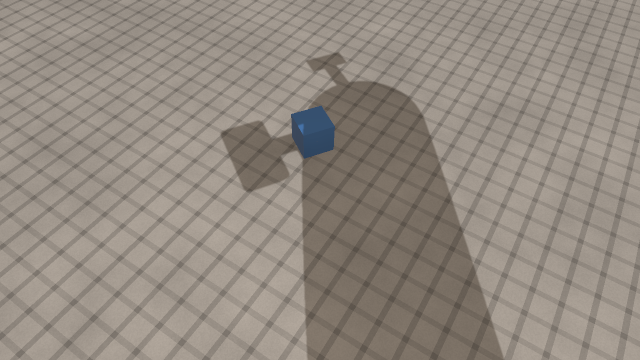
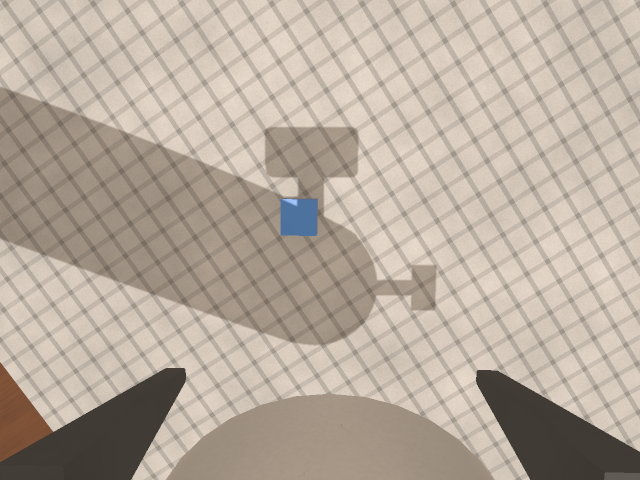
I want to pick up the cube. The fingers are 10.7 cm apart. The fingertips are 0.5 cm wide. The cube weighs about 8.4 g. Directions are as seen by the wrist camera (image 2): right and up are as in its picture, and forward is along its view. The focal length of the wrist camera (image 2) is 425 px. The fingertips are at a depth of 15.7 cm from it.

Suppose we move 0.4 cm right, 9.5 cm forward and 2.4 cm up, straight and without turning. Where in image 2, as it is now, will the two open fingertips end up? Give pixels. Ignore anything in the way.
[243, 283] and [424, 284]

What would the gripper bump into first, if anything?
Nothing

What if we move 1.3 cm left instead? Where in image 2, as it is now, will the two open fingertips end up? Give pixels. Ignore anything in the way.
[151, 374] and [441, 376]
